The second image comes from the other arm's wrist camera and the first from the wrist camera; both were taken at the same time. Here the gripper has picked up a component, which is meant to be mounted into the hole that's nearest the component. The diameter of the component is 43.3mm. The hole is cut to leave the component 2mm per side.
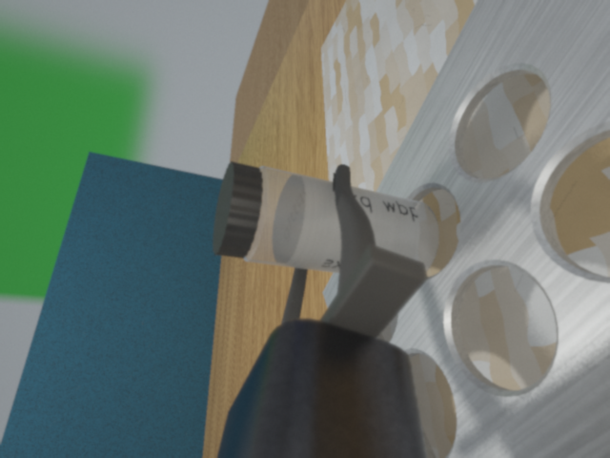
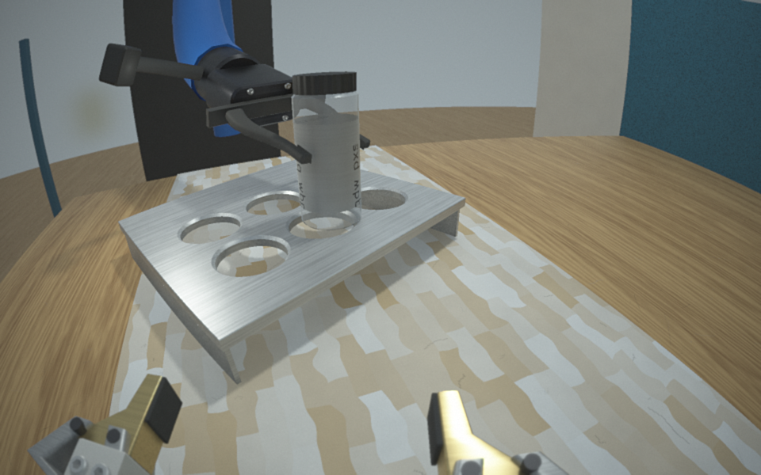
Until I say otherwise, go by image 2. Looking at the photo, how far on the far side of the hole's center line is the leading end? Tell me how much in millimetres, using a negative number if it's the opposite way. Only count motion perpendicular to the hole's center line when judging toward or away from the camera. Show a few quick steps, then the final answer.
Image 2: leading end at (331, 218), hole at (321, 221)
Image 1: leading end at (412, 241), hole at (422, 231)
Let g be the gap along the axis, d the offset away from image 2's camera, and s the offset to the right in image 2
s ≈ 7.7 mm
In image 2 it looks 1.9 mm out along the axis: 0.91 g + 0.42 d - 0.01 s = 1.9
In image 1 it looks 6.5 mm across the axis (down is positive): 0.95 d + 0.32 s = 6.5
Solving: g = 0.2 mm, d = 4.2 mm
=> 4.2
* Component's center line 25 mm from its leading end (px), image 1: (373, 234)
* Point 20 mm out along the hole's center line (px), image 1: (390, 225)
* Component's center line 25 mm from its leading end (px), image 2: (329, 185)
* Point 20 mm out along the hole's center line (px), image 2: (319, 195)
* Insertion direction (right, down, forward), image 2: [0.01, 0.88, 0.47]
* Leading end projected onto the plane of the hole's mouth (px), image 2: (331, 218)
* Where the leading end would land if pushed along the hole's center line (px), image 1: (413, 241)

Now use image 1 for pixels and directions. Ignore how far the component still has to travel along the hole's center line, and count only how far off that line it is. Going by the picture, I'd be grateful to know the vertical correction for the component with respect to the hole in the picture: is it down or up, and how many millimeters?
Up, 6.3 mm

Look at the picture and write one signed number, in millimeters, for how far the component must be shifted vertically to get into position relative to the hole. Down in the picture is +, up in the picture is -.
-6.3 mm
